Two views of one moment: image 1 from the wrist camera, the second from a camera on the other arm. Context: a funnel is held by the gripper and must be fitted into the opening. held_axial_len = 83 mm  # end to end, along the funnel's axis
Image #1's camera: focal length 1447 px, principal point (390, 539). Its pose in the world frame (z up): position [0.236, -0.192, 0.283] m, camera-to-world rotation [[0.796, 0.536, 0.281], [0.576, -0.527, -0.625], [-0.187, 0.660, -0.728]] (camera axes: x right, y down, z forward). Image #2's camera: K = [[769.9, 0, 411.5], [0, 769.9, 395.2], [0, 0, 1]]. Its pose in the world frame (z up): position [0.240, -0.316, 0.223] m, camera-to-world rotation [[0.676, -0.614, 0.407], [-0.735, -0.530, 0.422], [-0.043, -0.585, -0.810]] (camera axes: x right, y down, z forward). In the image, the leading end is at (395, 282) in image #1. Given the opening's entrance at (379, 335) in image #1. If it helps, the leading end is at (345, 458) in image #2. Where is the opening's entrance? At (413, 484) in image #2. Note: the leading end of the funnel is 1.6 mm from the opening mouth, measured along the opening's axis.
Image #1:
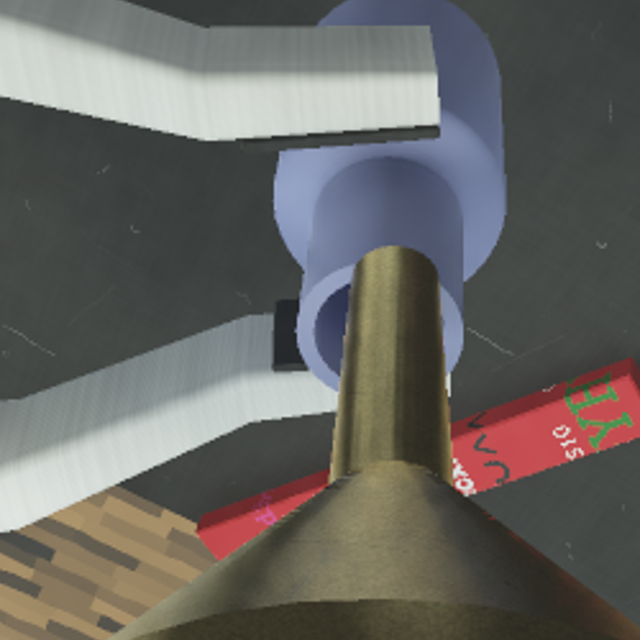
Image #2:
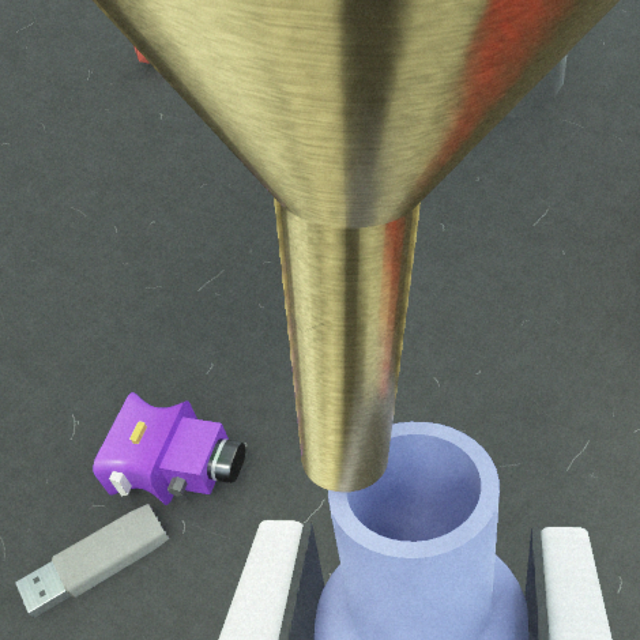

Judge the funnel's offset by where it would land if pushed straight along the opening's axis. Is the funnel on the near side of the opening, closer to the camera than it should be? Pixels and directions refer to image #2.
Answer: No

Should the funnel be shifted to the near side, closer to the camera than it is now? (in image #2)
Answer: Yes

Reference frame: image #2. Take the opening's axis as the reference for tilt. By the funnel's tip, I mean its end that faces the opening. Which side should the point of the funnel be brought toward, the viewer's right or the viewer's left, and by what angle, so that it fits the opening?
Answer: The viewer's right, 6.1°

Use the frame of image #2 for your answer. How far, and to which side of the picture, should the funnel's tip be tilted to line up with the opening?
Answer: 6.1° to the right

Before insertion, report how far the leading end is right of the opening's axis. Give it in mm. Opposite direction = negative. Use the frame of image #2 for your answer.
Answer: -7.4

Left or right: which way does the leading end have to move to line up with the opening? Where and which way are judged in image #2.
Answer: Right
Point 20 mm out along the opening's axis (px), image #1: (372, 440)
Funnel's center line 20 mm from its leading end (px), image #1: (393, 403)
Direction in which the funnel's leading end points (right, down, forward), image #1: [0.01, -0.74, 0.68]
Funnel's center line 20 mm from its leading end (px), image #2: (346, 322)
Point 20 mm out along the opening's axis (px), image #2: (405, 353)
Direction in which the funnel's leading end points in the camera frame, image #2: [-0.07, 0.71, 0.70]
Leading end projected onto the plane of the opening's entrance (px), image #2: (346, 467)
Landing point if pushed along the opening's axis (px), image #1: (395, 274)

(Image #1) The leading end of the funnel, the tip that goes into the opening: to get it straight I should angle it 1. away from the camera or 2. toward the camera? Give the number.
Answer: 1

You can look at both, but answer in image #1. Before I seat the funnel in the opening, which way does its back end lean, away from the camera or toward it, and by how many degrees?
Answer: Away from the camera, by 5.9 degrees.
